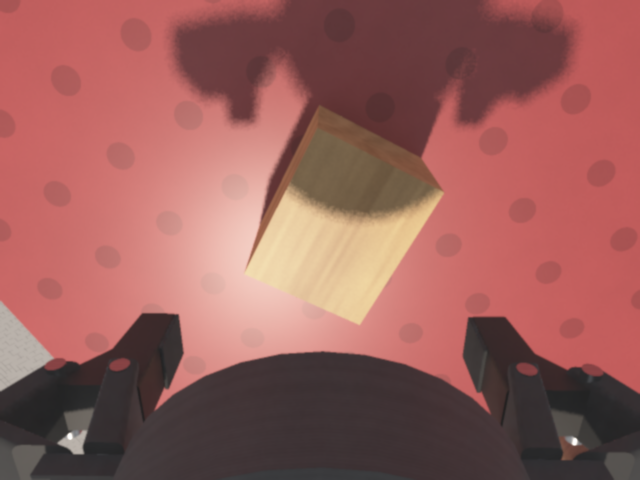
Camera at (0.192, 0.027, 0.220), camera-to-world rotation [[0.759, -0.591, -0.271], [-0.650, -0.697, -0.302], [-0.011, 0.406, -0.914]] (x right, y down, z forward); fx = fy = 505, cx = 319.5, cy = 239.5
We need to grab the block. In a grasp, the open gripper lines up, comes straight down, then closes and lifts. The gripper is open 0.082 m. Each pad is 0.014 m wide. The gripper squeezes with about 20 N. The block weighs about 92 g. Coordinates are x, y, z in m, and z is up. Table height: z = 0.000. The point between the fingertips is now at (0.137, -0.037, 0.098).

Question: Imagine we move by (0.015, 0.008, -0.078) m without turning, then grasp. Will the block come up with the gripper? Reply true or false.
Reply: true
